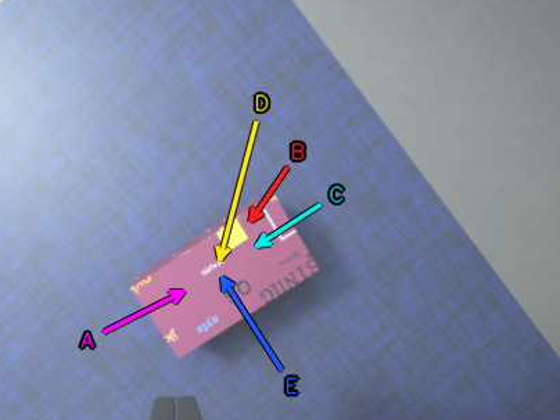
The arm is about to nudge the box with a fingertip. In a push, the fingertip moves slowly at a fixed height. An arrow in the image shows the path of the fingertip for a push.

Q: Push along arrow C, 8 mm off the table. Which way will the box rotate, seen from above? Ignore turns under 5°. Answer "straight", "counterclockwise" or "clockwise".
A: straight
